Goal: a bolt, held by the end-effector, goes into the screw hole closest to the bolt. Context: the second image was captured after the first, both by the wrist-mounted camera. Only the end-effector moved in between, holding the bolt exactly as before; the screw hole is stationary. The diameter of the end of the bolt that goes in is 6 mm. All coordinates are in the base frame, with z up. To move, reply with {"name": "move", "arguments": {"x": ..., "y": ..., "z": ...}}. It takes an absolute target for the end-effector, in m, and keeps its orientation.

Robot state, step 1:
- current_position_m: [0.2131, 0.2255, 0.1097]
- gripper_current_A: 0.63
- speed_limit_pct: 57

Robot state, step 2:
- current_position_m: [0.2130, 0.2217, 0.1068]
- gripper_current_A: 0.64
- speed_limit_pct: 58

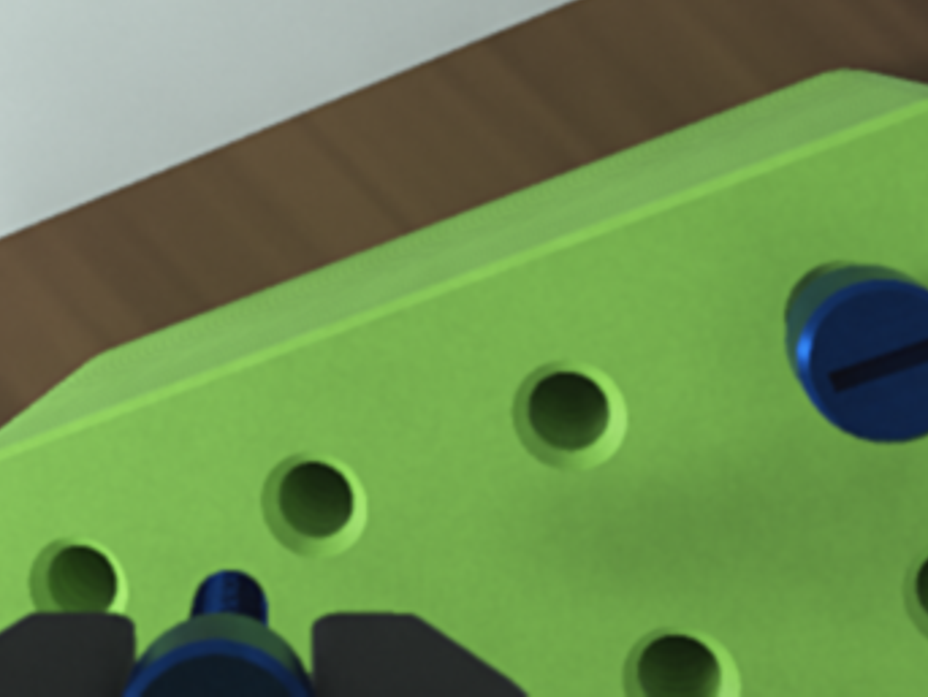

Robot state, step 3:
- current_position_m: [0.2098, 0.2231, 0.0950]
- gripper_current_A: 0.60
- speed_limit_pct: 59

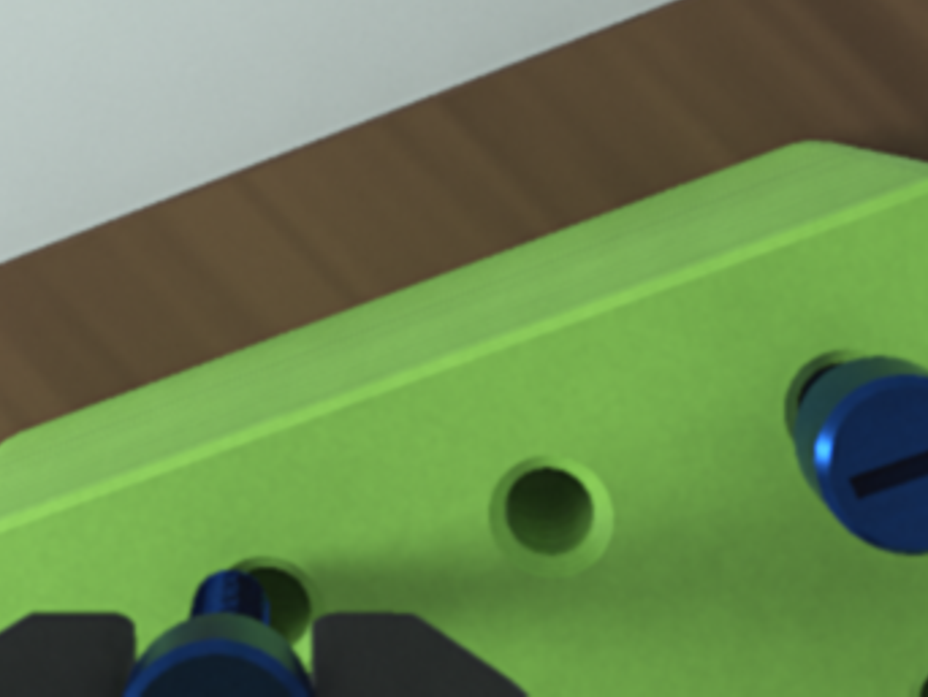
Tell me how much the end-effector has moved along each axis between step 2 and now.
[-0.0032, 0.0014, -0.0118]
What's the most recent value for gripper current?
0.60 A
